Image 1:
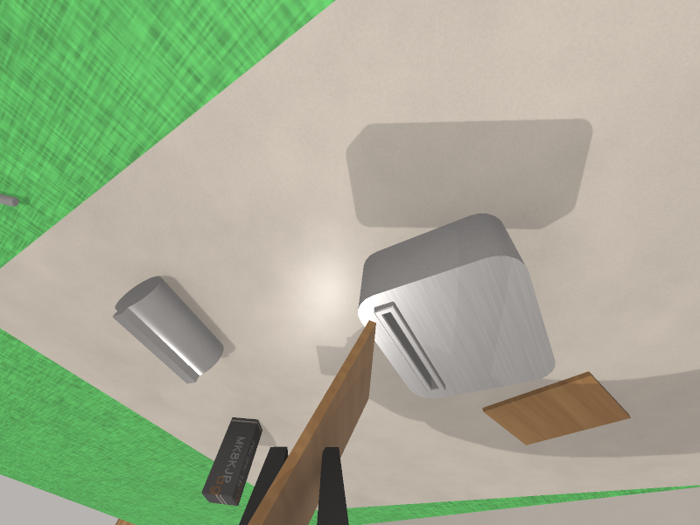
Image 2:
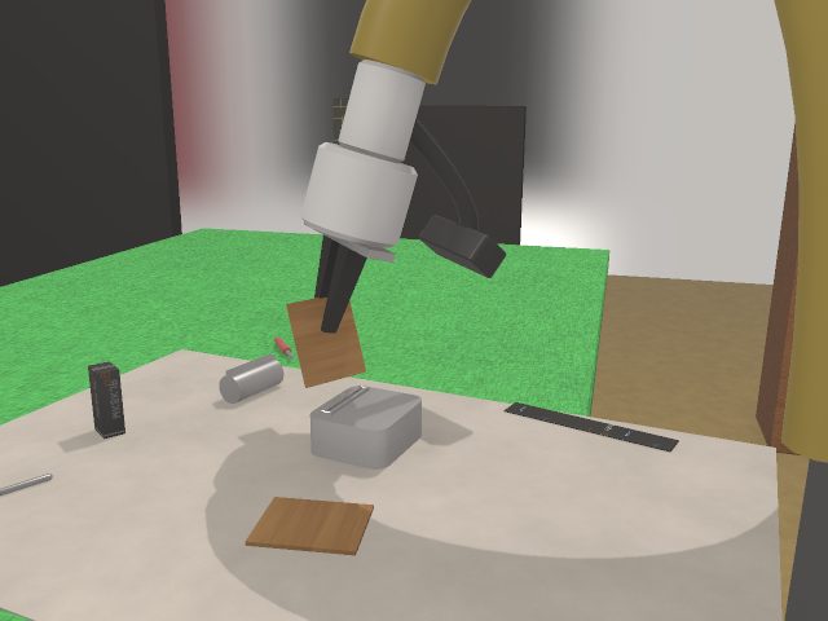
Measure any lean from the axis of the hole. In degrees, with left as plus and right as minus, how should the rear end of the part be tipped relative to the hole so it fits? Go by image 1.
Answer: -20°
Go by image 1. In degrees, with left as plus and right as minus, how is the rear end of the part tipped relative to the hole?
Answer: +20°
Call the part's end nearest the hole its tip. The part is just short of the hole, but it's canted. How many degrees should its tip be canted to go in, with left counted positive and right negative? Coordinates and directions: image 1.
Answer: +20°
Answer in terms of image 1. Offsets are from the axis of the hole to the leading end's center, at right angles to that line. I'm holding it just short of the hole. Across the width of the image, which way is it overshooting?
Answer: To the left.
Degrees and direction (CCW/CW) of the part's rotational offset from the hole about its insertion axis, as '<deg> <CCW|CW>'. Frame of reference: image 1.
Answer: 31 CW
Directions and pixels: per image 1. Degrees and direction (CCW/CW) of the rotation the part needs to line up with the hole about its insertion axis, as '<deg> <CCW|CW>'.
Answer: 31 CCW
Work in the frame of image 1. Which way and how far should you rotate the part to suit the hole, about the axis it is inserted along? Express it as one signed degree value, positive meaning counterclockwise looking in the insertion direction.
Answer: +31°
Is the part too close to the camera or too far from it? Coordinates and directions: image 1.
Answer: Too close
